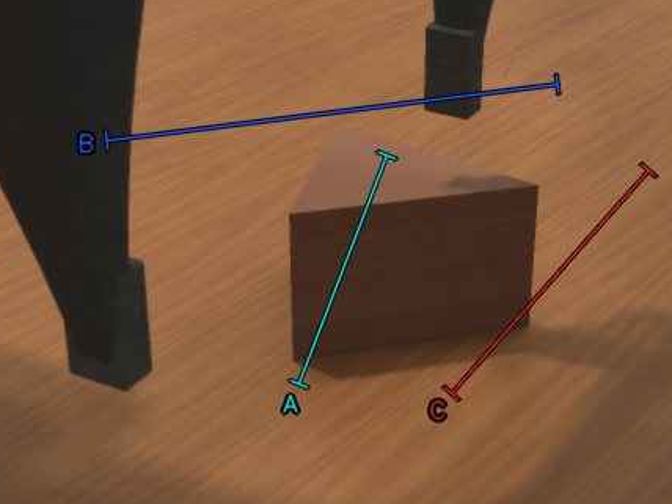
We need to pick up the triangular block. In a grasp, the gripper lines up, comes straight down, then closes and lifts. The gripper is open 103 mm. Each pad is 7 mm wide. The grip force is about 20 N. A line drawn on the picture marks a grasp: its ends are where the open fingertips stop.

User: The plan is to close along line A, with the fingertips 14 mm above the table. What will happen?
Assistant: It's held firmly, and lifts cleanly.
